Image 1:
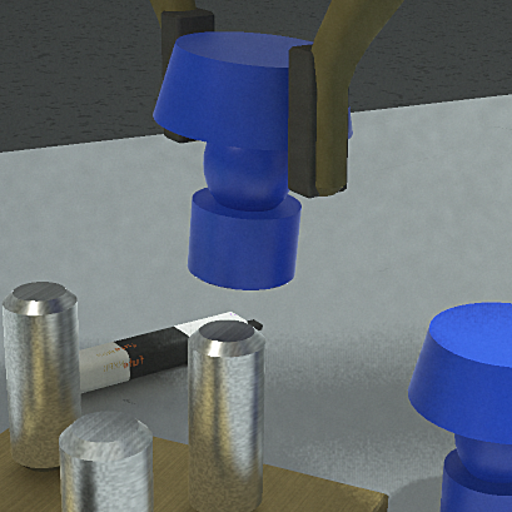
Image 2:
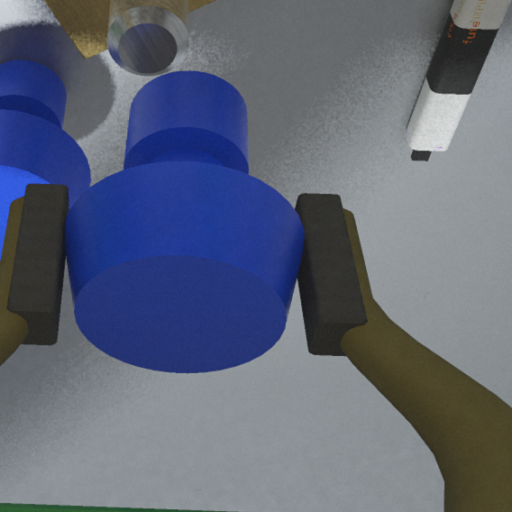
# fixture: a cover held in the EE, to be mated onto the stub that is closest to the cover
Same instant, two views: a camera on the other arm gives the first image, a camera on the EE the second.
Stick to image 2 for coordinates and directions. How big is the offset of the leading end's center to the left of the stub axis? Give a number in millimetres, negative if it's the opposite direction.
-6.9
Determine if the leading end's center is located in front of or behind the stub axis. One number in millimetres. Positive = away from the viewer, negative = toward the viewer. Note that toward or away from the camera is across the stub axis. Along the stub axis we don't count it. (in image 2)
8.3
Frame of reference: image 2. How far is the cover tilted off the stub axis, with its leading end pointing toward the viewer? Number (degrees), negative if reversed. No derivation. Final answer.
3
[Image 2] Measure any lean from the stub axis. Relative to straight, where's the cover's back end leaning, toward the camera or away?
It's leaning away from the camera.
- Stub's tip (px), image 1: [227, 330]
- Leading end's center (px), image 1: [241, 270]
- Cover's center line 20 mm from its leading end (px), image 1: [249, 167]
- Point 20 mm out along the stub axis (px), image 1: [228, 225]
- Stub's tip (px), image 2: [147, 49]
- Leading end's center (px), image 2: [188, 116]
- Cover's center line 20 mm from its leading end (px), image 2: [184, 203]
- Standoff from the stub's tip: 7.6 mm
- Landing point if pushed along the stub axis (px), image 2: [187, 88]
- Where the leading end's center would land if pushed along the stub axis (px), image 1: [240, 308]
